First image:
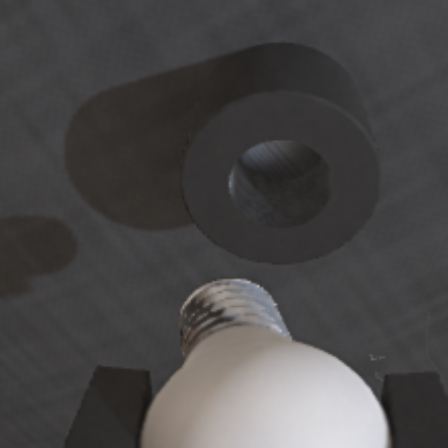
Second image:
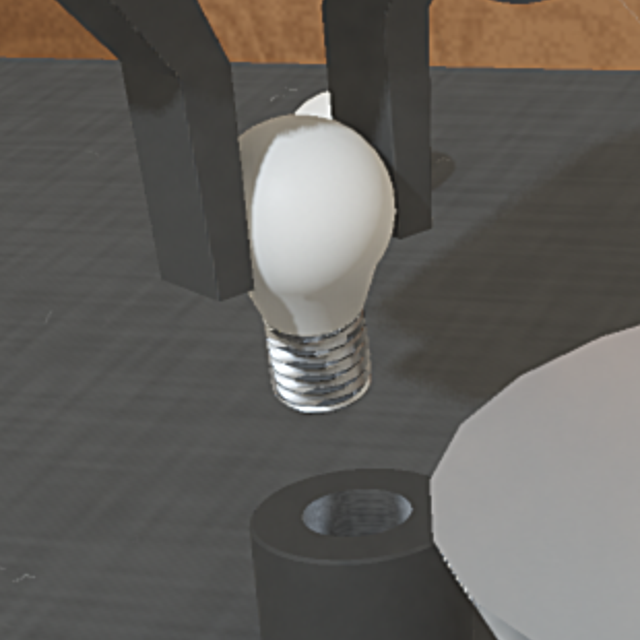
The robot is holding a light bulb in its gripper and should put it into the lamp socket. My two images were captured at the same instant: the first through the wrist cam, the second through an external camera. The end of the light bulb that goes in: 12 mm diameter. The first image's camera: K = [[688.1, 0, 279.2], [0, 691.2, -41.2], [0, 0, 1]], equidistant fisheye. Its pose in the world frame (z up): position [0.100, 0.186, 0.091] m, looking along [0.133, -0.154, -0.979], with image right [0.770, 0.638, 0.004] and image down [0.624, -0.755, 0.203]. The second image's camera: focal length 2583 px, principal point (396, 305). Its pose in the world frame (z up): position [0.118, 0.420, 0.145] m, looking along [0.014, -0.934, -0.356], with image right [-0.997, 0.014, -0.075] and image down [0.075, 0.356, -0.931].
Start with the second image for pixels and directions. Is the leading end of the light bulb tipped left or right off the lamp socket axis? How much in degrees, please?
right, 1 deg
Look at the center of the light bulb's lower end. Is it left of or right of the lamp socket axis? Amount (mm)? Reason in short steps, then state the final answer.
Leading end at (322, 384), lamp socket at (356, 512)
Gap along the axis ≈ 10.5 mm
Pushed straight in, it lands at (330, 465)
Its miss has a component of 22.4 px left
Scale that way ≈ 8.57 px/mm
Offset = 22.4 / 8.57 = 2.6 mm
Final answer: left, 2.6 mm
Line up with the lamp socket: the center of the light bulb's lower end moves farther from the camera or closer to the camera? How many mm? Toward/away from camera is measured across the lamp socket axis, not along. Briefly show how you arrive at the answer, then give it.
The second image: leading end at (322, 384), lamp socket at (356, 512)
The first image: leading end at (228, 319), lamp socket at (281, 185)
Let g be the gap along the axis, d the offset away from the second image's camera, and s the offset to the right in the second image
s ≈ -2.6 mm
In the second image it looks 15.3 mm out along the axis: 0.9 g + 0.43 d = 15.3
In the first image it looks -6.3 mm across the axis (right is positive): -0.61 d - 0.79 s = -6.3
Solving: g = 10.5 mm, d = 13.7 mm
Final answer: closer, 13.7 mm
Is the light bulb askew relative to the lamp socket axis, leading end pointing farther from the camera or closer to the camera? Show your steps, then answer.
If it were straight, the light bulb would be seen about 68° from end-on
It's seen about 51° from end-on
Its rear end leans 68 - 51 = 17° closer to the camera, so its leading end points farther from the camera
Final answer: farther
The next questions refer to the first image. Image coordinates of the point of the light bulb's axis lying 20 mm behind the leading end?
(255, 419)
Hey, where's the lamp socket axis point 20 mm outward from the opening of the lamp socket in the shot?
(282, 289)
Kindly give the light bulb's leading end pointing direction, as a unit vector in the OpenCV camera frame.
[-0.19, 0.01, 0.98]
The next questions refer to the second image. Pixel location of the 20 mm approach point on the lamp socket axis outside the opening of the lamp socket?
(342, 350)
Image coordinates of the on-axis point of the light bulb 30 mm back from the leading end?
(296, 173)
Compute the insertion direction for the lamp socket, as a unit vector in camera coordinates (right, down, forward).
[0.08, 0.93, 0.36]
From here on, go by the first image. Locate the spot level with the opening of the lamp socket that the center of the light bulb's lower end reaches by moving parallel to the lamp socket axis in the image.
(233, 266)
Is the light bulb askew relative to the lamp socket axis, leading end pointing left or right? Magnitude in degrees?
left, 10 deg
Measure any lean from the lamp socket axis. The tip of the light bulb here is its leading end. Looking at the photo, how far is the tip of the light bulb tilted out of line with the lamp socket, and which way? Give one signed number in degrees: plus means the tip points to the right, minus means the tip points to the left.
-10°
